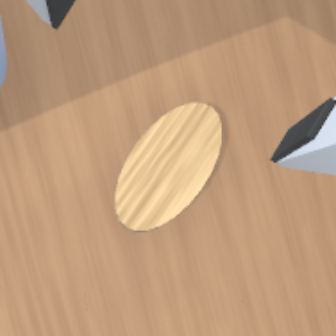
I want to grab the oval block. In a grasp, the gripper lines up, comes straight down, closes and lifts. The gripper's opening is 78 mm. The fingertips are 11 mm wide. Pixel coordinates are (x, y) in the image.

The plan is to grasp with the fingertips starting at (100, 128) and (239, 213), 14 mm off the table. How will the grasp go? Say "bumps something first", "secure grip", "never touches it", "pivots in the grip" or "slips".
secure grip
